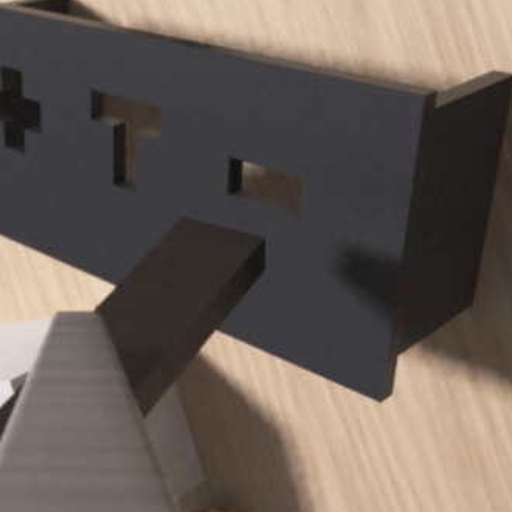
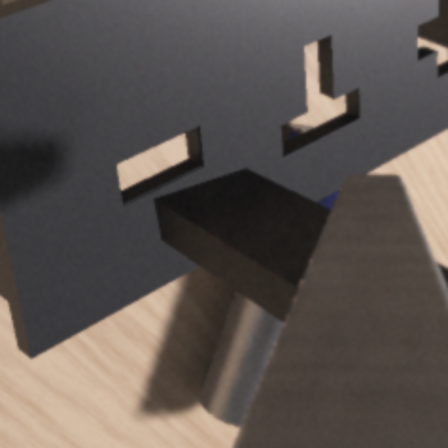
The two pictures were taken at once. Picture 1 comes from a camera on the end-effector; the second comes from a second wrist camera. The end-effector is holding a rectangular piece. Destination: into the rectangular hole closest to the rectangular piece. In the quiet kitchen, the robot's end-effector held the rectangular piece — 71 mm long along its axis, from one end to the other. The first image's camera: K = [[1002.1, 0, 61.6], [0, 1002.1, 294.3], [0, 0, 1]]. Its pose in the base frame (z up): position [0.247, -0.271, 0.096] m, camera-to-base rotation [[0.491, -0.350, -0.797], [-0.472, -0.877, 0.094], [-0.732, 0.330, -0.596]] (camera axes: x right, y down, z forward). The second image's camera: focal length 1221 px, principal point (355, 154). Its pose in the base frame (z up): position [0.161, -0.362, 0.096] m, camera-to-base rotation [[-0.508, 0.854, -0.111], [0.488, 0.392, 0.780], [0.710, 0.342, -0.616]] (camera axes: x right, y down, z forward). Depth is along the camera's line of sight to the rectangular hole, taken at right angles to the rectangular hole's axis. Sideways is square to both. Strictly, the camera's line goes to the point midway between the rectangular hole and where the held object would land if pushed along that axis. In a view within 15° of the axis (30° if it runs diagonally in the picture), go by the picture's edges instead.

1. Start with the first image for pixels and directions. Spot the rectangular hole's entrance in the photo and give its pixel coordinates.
(263, 187)

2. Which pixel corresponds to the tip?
(225, 241)

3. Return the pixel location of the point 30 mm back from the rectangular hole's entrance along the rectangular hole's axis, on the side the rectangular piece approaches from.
(108, 255)

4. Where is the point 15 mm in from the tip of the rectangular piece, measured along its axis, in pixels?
(165, 309)

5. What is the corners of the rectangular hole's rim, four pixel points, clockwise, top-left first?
(230, 158), (302, 179), (298, 217), (228, 194)

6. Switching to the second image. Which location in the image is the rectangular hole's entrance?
(161, 165)

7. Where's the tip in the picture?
(203, 202)

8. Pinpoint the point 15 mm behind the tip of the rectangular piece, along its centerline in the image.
(269, 241)

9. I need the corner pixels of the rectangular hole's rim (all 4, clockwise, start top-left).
(118, 165), (198, 128), (202, 166), (124, 204)

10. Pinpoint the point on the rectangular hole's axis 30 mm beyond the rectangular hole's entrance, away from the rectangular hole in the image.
(337, 265)

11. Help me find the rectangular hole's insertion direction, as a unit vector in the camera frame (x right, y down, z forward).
[-0.71, -0.34, 0.62]

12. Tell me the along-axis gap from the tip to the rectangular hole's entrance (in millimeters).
13.2

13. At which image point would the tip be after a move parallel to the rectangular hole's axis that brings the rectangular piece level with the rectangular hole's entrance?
(131, 161)

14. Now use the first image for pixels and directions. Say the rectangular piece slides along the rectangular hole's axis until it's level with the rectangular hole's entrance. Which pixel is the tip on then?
(287, 212)

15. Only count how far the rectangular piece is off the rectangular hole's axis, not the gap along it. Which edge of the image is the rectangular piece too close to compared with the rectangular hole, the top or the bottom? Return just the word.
bottom

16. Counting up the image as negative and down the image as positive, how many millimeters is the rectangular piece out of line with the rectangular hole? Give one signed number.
+4.4 mm

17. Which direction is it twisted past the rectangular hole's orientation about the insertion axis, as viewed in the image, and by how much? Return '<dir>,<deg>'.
clockwise,2

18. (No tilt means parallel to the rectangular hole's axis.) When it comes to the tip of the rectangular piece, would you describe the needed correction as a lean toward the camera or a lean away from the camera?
Toward

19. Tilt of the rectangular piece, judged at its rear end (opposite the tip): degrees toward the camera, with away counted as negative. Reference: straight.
2°

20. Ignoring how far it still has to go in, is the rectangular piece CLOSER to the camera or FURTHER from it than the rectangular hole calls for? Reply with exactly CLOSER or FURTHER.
CLOSER

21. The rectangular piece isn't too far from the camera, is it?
No, it isn't.

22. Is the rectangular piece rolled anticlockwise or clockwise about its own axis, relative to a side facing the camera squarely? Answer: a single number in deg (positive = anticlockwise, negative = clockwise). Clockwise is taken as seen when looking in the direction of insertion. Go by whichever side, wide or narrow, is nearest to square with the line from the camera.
34

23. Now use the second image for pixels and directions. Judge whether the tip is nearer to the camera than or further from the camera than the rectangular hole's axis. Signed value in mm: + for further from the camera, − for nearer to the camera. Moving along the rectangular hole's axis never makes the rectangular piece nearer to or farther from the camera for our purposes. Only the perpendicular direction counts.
-4.6

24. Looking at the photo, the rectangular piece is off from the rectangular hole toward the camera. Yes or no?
Yes
